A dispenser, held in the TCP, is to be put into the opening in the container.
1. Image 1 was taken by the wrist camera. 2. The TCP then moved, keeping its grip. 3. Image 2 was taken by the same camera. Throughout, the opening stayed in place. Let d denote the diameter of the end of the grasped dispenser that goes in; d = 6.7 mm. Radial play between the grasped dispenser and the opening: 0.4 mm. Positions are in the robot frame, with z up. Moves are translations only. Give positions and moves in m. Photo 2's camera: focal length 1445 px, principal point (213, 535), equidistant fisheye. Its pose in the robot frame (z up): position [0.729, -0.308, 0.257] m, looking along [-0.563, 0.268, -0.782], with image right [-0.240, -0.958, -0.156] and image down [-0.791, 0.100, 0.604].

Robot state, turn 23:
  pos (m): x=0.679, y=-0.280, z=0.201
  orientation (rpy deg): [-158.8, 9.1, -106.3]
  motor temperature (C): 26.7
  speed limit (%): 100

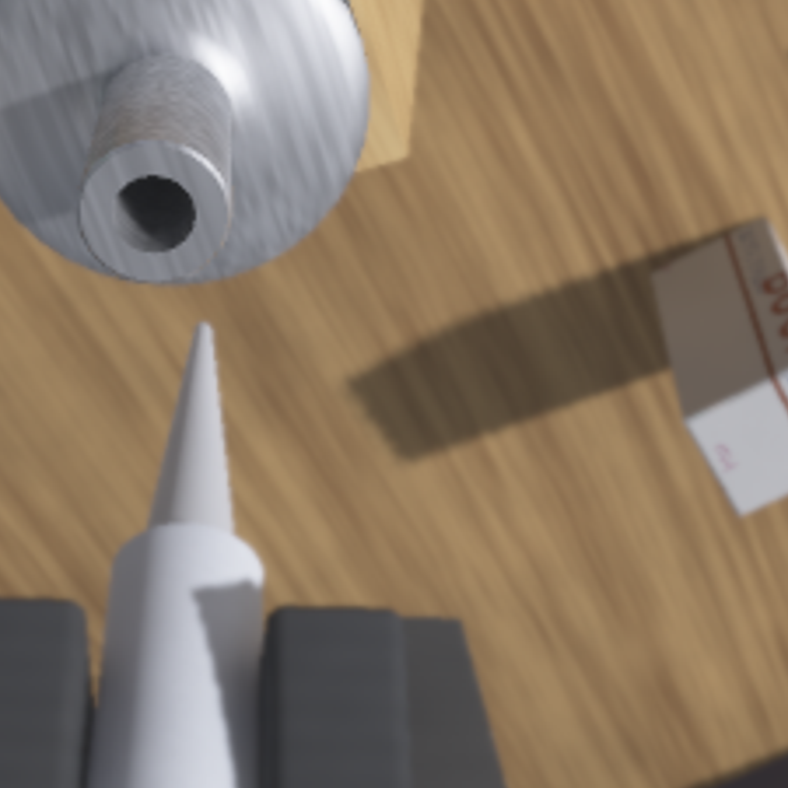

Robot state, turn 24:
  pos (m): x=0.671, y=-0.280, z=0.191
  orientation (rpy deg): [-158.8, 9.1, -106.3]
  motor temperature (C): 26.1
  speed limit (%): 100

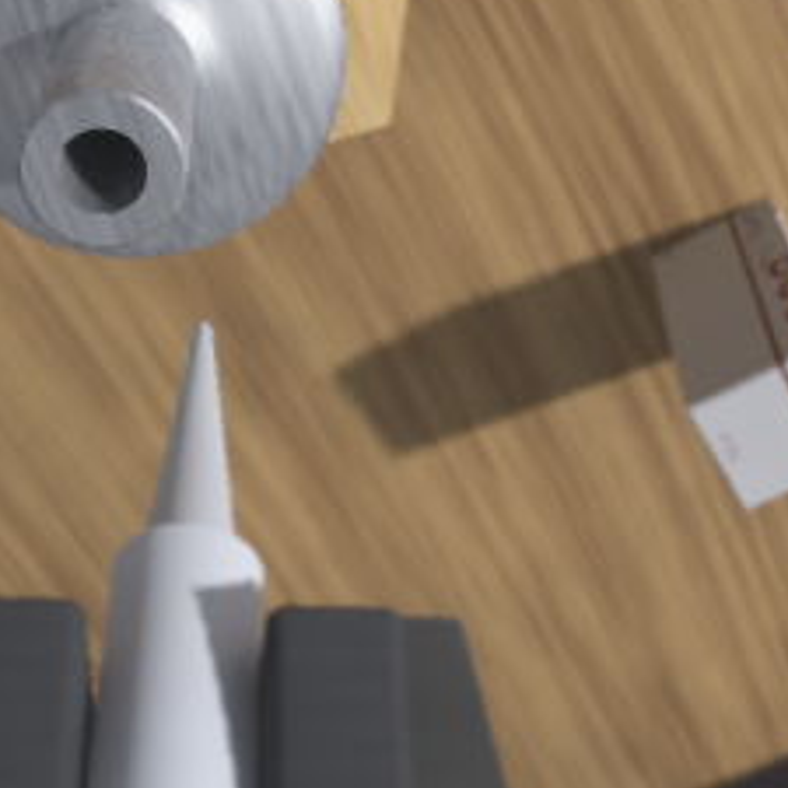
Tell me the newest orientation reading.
[-158.8, 9.1, -106.3]

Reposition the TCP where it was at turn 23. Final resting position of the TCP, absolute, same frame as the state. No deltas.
x=0.679, y=-0.280, z=0.201

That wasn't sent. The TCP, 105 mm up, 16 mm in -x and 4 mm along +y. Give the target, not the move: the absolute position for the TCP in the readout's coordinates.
x=0.655, y=-0.276, z=0.296
